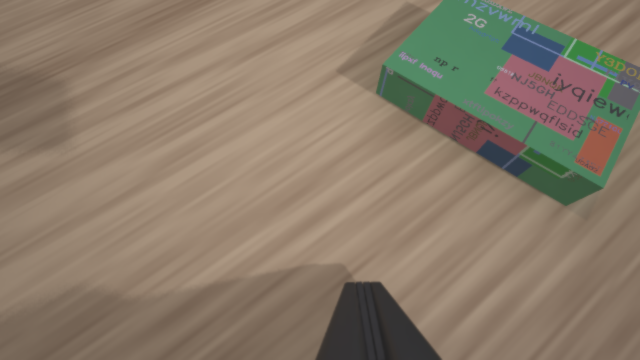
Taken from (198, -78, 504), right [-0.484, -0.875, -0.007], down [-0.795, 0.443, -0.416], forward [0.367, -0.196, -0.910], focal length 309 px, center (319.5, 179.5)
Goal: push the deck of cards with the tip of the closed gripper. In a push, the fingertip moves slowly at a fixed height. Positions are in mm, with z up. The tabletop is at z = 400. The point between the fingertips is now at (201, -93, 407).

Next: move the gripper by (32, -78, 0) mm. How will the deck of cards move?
It slides along with almost no turn.

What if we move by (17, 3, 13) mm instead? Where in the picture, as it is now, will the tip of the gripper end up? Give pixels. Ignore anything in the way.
(324, 231)
